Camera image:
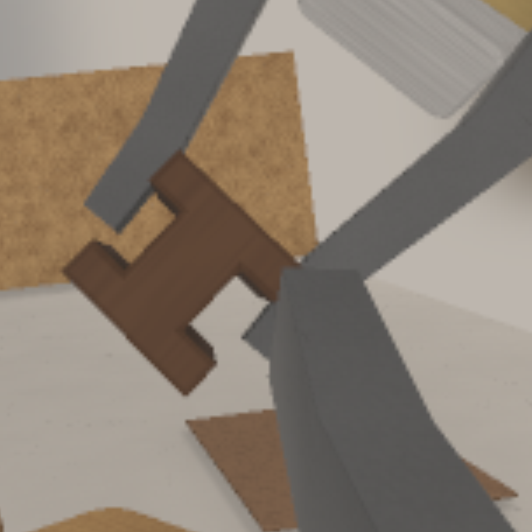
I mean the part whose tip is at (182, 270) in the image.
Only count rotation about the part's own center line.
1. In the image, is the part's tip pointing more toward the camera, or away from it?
toward
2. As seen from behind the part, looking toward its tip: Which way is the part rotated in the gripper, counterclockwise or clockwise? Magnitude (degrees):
4.7 degrees counterclockwise
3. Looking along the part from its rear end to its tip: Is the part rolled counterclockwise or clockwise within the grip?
counterclockwise
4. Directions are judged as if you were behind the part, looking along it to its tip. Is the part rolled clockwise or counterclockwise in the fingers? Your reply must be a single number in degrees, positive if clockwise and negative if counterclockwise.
-4.7
